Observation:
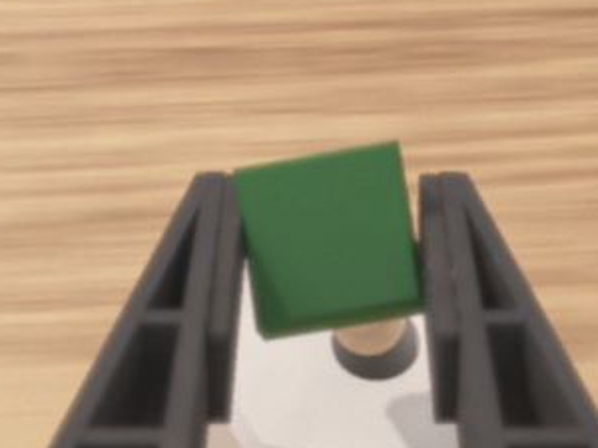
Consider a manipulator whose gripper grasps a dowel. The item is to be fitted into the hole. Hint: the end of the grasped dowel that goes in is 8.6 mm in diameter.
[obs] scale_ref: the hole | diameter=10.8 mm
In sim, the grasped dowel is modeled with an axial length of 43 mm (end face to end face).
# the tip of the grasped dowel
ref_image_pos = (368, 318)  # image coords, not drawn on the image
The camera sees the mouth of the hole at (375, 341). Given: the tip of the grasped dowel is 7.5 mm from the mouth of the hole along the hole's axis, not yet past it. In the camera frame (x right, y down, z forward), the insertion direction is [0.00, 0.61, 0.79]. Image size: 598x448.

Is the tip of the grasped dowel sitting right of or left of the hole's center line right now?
Left

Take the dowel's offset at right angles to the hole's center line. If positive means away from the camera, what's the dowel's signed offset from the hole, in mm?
-1.3 mm

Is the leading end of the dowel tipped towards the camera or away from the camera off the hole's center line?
Away
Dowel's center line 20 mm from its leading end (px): (351, 282)
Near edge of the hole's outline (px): (374, 381)
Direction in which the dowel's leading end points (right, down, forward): [0.11, 0.29, 0.95]
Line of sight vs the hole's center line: 31°
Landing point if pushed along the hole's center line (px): (367, 351)
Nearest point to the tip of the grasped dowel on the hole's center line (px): (377, 308)
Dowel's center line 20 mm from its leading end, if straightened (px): (372, 219)
